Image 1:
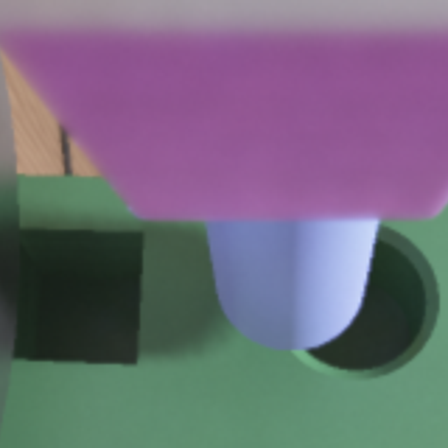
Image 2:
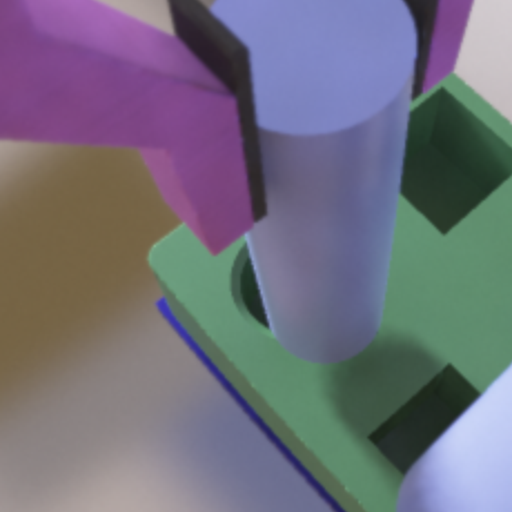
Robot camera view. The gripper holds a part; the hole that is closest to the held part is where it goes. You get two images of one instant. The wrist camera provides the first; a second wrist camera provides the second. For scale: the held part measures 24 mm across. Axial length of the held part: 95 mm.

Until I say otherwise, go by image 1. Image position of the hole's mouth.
(355, 298)
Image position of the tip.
(290, 280)
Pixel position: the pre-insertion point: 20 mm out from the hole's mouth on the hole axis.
(363, 261)
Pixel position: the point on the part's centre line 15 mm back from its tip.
(290, 247)
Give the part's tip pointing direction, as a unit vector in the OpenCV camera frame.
[0.00, 0.57, 0.82]
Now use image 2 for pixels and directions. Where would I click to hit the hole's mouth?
(294, 279)
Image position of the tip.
(324, 308)
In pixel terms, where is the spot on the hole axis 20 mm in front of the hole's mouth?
(292, 243)
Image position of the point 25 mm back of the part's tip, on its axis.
(322, 266)
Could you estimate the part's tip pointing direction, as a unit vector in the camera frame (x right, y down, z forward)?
[0.03, 0.52, 0.85]
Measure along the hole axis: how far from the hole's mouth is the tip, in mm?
7.1 mm
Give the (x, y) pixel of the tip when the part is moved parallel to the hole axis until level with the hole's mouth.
(324, 318)
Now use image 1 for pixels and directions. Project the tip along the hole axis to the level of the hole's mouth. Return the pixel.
(290, 292)
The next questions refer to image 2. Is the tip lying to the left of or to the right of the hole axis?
right
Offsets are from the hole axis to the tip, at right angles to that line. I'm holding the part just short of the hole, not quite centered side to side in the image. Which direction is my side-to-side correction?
Leftward.
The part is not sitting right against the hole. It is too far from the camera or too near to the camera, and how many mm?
Too near to the camera, by 9.2 mm.
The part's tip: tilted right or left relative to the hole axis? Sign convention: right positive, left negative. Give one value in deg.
+1.7
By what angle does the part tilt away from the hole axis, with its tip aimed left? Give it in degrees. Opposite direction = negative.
-1.7
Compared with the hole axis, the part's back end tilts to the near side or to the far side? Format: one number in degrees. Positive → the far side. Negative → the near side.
-1.2
